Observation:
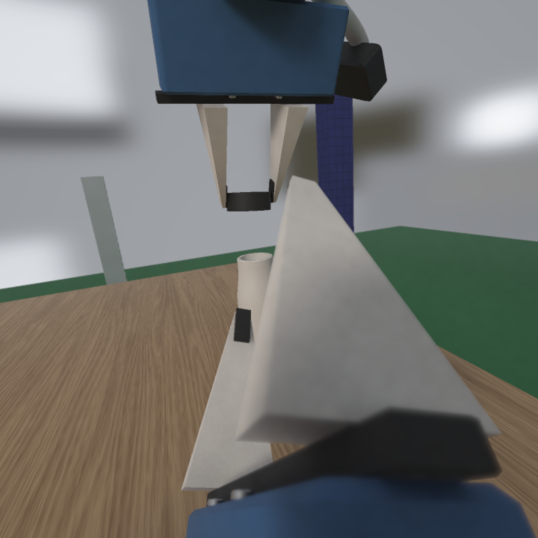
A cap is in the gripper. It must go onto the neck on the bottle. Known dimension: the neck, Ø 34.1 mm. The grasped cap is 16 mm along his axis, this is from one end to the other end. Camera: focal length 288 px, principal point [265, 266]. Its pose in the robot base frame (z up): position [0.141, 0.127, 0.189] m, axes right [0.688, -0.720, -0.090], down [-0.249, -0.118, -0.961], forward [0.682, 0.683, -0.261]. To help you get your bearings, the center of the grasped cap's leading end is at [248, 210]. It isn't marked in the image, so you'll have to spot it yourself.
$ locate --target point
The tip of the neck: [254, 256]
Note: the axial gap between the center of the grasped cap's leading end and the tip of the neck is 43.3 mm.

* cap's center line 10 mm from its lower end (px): [248, 199]
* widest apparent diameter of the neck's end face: 35 px
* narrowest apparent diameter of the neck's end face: 8 px
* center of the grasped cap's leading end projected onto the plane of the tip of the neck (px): [253, 256]
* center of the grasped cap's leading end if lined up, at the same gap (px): [250, 210]
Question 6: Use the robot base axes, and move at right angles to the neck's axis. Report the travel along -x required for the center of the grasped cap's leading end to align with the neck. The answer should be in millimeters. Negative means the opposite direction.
-1.0
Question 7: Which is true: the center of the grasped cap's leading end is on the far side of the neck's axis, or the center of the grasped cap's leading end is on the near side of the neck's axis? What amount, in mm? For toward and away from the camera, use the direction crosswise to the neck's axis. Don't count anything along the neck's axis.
Can't tell exactly from this view: somewhere between 4.0 mm to the near side and 14.0 mm to the far side. A closer look or another angle would help.
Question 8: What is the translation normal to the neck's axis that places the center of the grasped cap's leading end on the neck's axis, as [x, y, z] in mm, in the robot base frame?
[1.0, -0.6, 0.0]
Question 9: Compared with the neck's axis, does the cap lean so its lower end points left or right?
left
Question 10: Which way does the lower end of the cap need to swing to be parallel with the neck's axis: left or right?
right
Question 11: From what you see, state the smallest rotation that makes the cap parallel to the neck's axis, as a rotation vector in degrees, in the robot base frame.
[-1, -4, 0]
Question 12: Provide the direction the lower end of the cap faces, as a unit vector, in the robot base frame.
[-0.06, 0.02, -1.00]
